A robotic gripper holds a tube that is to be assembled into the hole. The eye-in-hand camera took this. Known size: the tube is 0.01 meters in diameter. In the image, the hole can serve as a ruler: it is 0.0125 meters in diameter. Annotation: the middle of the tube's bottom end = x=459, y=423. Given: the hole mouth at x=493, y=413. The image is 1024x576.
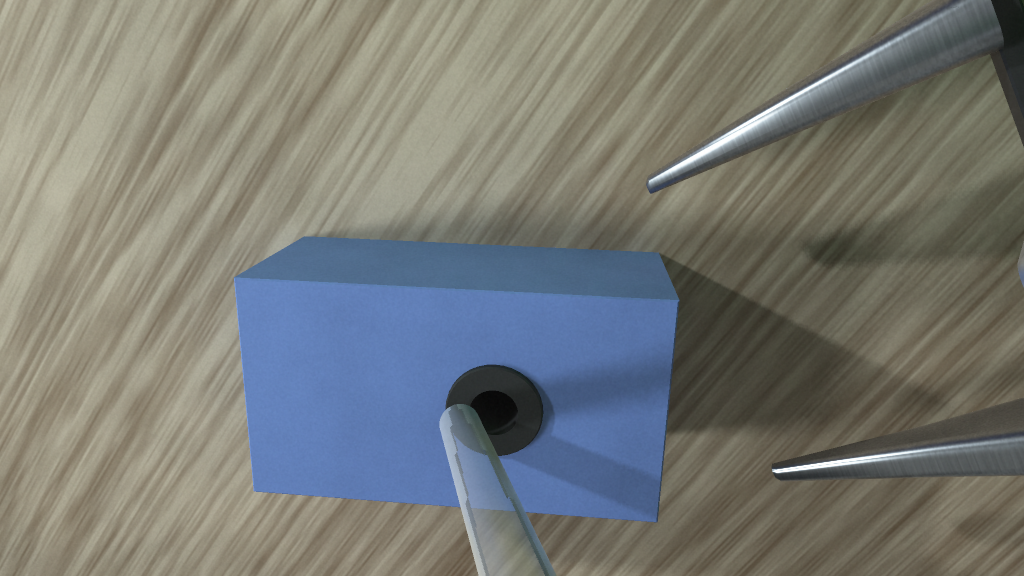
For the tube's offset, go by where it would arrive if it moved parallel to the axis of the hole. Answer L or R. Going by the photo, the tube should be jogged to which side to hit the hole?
R

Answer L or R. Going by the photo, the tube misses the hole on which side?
L

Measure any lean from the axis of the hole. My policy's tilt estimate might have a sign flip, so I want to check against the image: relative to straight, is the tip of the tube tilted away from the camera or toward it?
The tip is tilted away from the camera.

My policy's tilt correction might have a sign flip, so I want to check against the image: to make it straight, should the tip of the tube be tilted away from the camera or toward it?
The tip should be tilted toward the camera.

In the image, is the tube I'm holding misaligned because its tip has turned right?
No

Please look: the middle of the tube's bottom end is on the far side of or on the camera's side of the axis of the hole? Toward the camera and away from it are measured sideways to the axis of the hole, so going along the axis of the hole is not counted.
far side

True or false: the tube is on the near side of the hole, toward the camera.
False
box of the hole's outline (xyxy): [469, 390, 518, 435]
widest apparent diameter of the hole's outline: 49 px
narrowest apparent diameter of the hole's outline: 44 px
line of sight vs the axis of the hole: 27.6°
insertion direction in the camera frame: [0.09, -0.29, 0.95]
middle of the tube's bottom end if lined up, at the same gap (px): x=491, y=421
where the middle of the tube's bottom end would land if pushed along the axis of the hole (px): x=462, y=415
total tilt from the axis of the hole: 19.5°
